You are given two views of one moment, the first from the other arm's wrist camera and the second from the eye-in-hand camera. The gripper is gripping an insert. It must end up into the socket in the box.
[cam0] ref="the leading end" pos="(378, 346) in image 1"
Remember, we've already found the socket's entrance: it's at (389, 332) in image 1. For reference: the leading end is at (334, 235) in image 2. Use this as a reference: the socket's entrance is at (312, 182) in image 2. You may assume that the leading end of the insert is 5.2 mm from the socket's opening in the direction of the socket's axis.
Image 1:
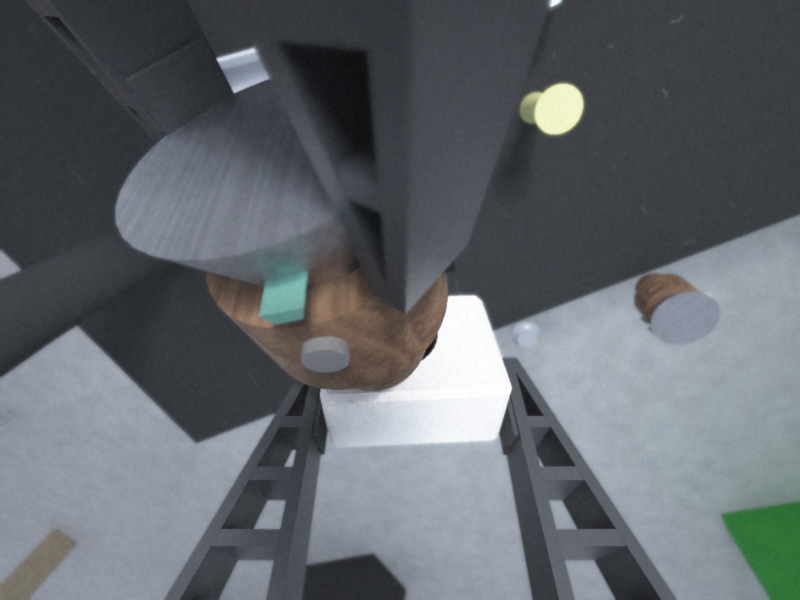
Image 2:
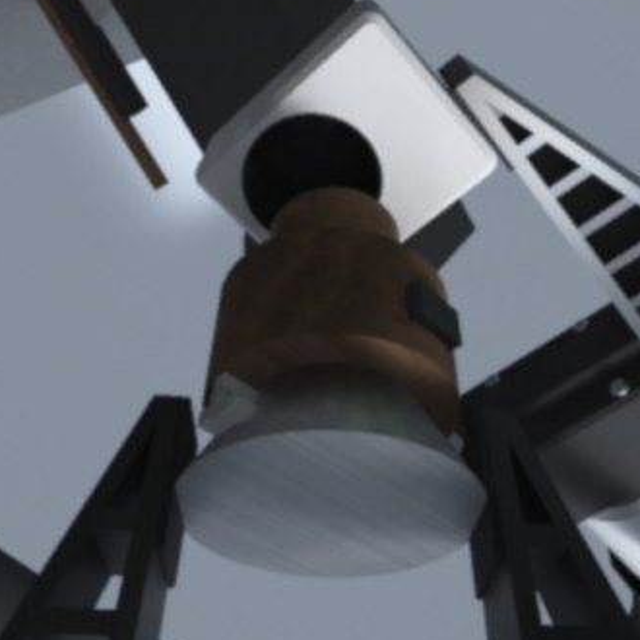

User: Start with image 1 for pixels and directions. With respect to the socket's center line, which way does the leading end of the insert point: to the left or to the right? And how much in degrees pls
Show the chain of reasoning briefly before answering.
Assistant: Leading end at (378, 346)
50 mm back along its center line: (312, 221)
If it were straight, that would be at (368, 185)
The difference has a component of 54.2 px to the left
At about 4.88 px/mm, that's 54.2 / 4.88 = 11.1 mm
Its tail end leans asin(11.1 / 50) = 13° that way, so its leading end points to the right
So: Right, 13 degrees
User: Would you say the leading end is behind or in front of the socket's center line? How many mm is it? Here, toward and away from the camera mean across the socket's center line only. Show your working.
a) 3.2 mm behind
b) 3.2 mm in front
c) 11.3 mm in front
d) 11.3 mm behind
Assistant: Image 1: leading end at (378, 346), socket at (389, 332)
Image 2: leading end at (334, 235), socket at (312, 182)
Let g be the gap along the axis, d the offset away from image 1's camera, and s the offset to the right in image 1
s ≈ -3.5 mm
In image 1 it looks -4.1 mm out along the axis: 0.72 g + 0.69 d + 0.01 s = -4.1
In image 2 it looks 11.4 mm out along the axis: 0.35 g - 0.63 d - 0.7 s = 11.4
Solving: g = 5.2 mm, d = -11.3 mm
So: c
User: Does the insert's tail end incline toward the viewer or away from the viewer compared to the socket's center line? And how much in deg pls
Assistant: Toward, 13 degrees
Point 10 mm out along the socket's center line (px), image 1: (388, 309)
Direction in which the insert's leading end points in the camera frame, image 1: [0.21, 0.59, 0.78]
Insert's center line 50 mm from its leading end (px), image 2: (331, 423)
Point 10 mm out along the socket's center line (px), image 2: (310, 199)
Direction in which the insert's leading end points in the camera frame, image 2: [0.02, -0.72, 0.70]
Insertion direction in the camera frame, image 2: [0.01, -0.46, 0.89]
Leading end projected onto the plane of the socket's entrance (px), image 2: (334, 225)
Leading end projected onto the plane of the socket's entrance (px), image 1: (379, 358)
